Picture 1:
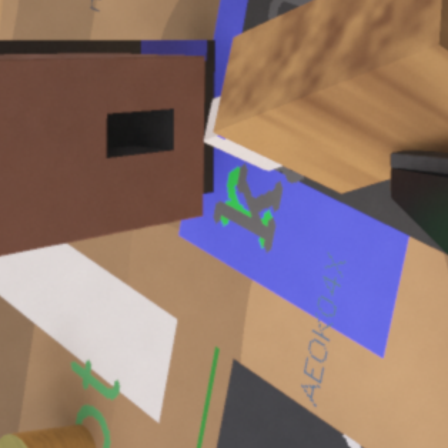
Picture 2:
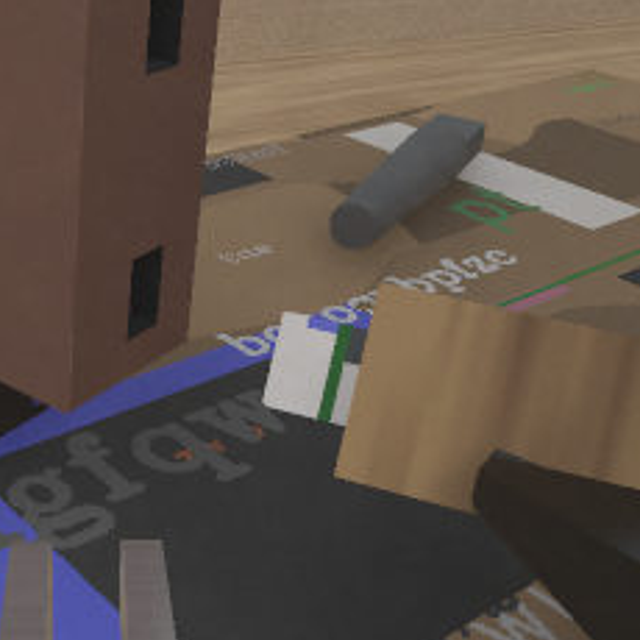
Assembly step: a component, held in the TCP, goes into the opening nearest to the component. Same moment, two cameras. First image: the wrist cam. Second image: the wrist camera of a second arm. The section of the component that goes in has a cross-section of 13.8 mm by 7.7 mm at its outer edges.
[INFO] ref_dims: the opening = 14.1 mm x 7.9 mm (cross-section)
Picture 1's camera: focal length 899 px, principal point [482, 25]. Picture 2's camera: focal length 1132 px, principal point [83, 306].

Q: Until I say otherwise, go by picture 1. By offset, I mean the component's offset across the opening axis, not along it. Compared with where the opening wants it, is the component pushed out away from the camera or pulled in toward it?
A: Pushed out
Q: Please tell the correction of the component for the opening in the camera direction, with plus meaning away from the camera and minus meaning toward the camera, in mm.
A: -2.2 mm
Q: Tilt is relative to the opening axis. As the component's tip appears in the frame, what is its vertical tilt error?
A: Tip tilted down
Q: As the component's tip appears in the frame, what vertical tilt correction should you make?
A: Tip tilted up
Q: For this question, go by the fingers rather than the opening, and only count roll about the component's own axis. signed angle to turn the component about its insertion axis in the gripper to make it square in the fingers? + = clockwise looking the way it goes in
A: -28°
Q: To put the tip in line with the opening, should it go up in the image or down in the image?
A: down
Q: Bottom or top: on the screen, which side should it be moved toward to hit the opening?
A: bottom
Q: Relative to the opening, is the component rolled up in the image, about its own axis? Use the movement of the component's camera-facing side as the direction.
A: yes
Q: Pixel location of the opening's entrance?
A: [141, 132]
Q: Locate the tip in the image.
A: [239, 136]
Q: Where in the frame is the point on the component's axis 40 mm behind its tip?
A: [418, 68]
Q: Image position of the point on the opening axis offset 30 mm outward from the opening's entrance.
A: [254, 144]
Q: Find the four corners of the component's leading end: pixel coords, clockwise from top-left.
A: [212, 102], [271, 131], [264, 169], [203, 141]
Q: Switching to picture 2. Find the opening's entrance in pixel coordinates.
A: [145, 293]
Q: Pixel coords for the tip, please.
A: [276, 357]
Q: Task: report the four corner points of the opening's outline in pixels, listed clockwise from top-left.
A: [132, 259], [163, 244], [156, 324], [126, 341]
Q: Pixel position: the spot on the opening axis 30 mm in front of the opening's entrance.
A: [314, 361]
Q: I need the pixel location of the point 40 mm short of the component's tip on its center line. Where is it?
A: [566, 427]
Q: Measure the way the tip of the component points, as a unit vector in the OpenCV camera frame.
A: [-0.93, -0.22, 0.30]
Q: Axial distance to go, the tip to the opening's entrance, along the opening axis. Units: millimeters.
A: 23.6 mm
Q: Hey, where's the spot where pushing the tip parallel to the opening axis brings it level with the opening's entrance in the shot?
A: [146, 305]
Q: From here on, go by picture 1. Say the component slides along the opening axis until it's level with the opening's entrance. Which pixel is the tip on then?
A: [152, 127]
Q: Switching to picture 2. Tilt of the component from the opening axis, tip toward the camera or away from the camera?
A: toward
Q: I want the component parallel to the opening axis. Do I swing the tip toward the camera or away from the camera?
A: away
